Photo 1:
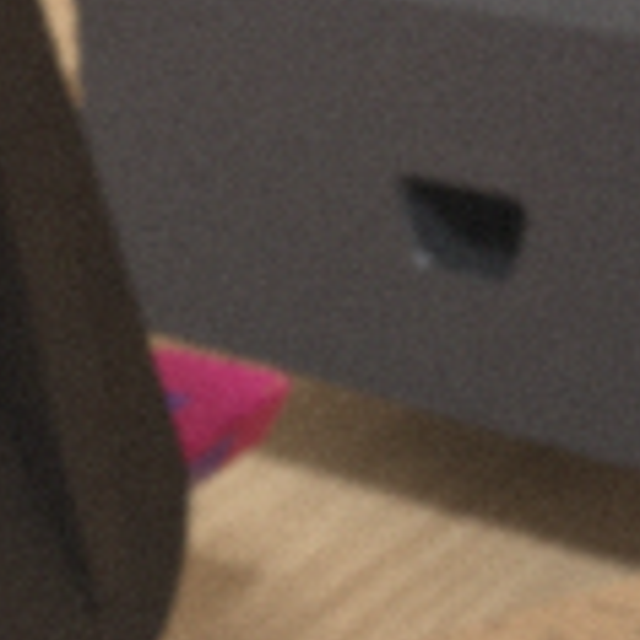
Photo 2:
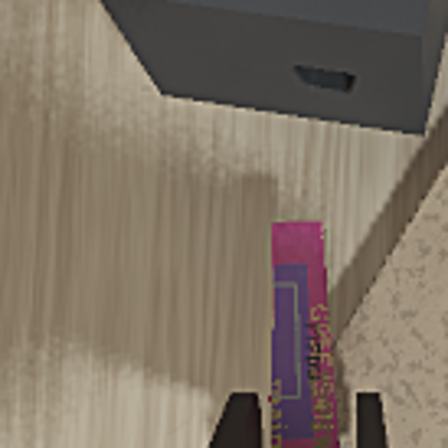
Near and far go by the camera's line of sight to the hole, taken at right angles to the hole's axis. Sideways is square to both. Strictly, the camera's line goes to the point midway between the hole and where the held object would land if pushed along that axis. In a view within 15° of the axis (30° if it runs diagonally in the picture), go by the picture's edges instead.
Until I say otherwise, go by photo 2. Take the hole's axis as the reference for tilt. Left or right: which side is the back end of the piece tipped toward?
Right
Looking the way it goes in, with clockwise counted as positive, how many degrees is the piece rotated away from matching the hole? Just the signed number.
+6
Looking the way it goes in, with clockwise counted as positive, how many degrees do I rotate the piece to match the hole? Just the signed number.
-6
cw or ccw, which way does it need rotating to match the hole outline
ccw
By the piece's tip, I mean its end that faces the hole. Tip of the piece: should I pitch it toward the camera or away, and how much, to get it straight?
Toward, 8°
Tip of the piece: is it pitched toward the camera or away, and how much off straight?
Away, 8°
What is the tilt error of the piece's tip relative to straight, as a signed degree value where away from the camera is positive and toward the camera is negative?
+8°
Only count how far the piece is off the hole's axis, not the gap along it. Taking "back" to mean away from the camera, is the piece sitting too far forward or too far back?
too far back
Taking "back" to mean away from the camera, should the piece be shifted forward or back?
forward
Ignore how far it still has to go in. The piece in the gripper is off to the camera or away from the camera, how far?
Away from the camera, 3.6 mm.
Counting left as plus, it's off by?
-0.8 mm
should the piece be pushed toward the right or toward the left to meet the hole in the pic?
toward the left
